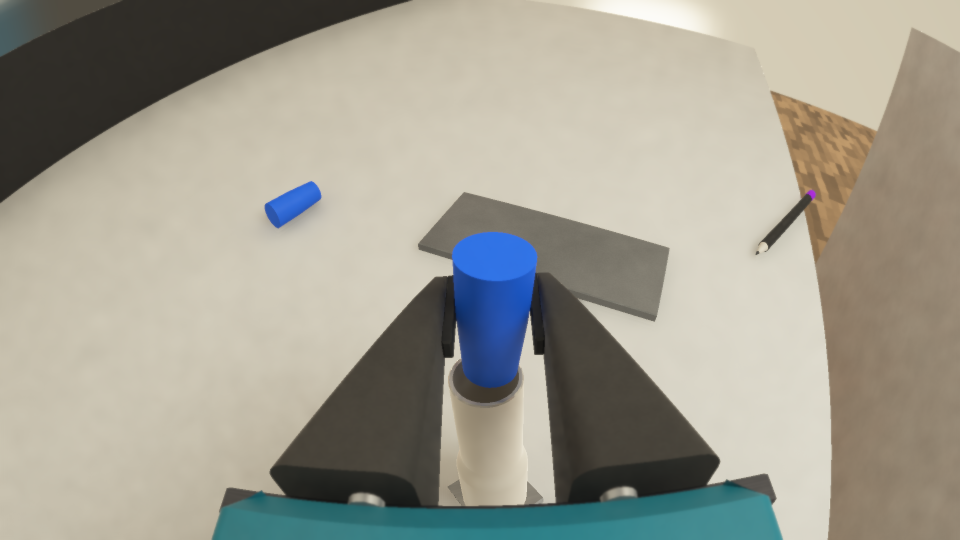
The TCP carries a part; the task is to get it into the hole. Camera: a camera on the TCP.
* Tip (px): (490, 366)
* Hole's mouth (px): (485, 376)
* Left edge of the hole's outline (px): (452, 378)
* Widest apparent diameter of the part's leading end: 55 px
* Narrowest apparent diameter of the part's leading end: 41 px
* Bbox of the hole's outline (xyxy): [452, 352, 519, 403]
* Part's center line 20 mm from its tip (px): (492, 313)
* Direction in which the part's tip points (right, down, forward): [-0.02, 0.80, 0.59]
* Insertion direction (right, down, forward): [0.05, 0.81, 0.59]
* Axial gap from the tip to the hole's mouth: 1.6 mm
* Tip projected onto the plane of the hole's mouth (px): (490, 370)
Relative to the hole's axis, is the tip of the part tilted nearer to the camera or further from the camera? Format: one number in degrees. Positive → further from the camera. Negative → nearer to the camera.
0
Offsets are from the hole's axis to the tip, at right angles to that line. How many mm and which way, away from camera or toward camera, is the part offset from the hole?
2.2 mm away from the camera.
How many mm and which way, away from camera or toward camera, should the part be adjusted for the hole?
2.2 mm toward the camera.
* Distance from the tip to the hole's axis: 2.7 mm
